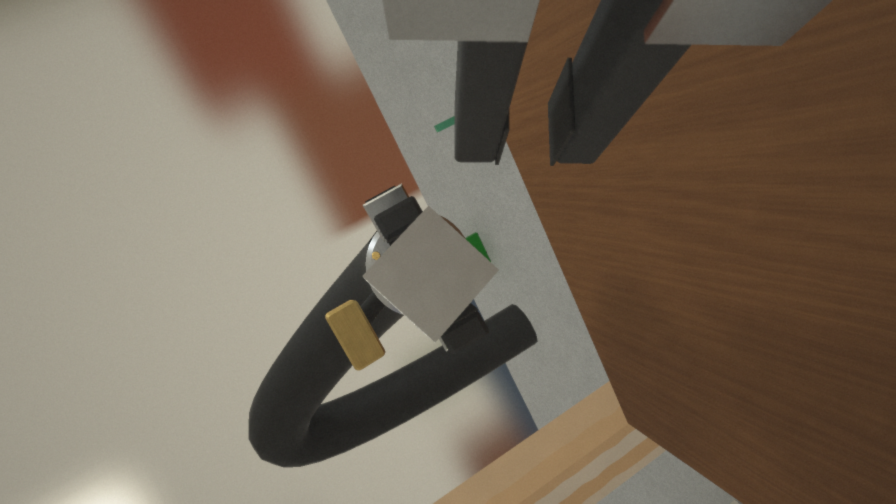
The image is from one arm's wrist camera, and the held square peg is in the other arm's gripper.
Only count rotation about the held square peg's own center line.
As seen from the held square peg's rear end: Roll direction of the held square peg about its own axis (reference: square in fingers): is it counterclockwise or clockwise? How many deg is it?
Clockwise, 17.5 deg
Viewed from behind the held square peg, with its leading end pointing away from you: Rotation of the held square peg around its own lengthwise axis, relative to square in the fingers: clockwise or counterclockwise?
Clockwise
